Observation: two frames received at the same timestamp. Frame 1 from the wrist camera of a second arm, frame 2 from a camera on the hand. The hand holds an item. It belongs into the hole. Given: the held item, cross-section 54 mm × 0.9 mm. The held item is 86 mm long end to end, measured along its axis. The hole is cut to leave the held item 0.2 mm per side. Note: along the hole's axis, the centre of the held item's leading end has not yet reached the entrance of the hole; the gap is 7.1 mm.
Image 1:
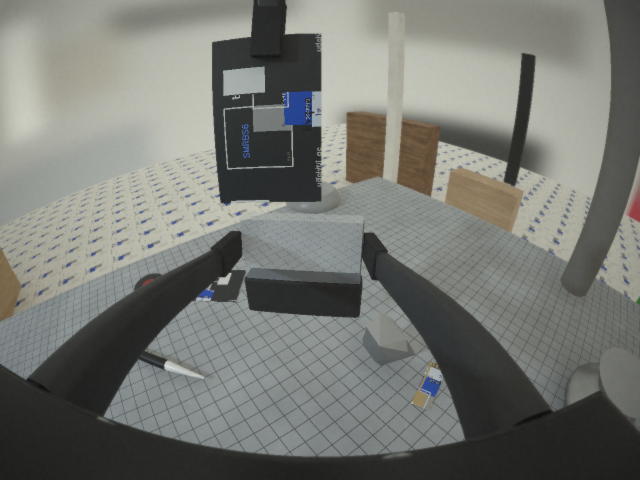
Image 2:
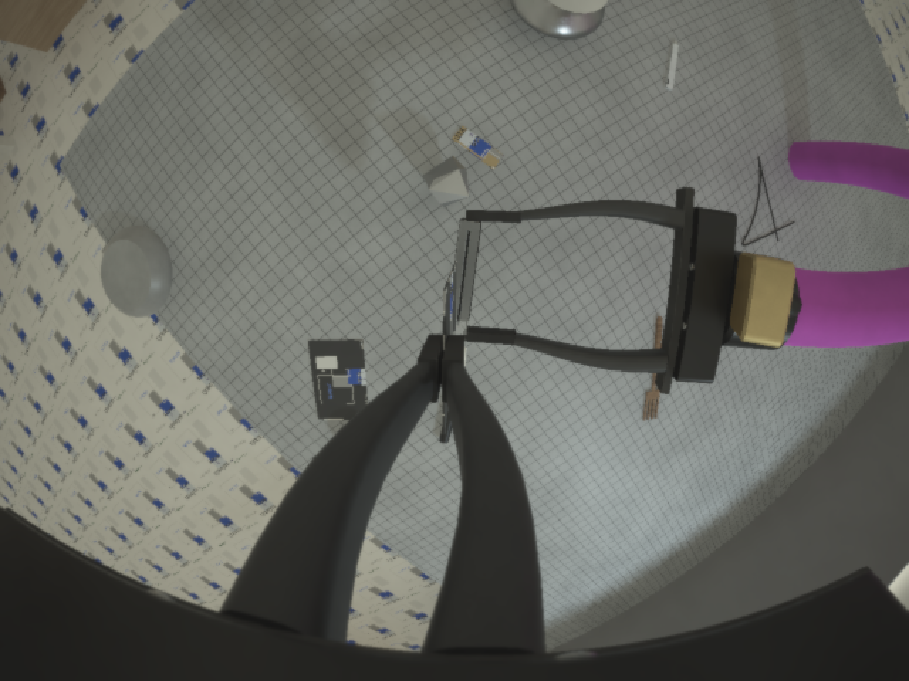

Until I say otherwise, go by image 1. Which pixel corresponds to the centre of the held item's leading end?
[269, 202]
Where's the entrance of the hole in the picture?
[301, 217]
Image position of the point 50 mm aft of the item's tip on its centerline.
[265, 105]
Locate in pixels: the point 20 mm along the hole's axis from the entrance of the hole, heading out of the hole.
[300, 179]
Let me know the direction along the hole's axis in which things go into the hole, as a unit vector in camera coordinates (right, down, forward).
[0.00, 0.91, 0.42]
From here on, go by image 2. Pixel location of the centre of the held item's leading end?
[455, 310]
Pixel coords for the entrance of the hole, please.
[463, 279]
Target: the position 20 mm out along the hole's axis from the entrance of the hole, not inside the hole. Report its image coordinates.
[462, 284]
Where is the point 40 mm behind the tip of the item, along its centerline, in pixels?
[451, 330]
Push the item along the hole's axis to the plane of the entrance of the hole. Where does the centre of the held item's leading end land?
[455, 307]
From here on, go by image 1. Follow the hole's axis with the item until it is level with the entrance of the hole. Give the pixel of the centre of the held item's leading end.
[270, 214]
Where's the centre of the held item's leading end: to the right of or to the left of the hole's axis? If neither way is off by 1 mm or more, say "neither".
Left
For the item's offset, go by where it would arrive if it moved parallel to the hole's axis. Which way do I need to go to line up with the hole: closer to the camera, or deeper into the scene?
Closer to the camera.
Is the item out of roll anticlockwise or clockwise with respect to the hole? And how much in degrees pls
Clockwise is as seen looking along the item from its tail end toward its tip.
Anticlockwise, 6°
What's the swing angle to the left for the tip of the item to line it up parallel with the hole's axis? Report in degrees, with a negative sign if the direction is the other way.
0
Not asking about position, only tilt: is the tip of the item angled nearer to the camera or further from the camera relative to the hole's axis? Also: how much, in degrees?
0°
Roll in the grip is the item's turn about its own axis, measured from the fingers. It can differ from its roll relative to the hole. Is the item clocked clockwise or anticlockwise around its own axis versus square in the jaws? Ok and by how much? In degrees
0°
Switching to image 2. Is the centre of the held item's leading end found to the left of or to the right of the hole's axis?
Left
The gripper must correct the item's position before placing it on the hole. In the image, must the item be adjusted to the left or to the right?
To the right
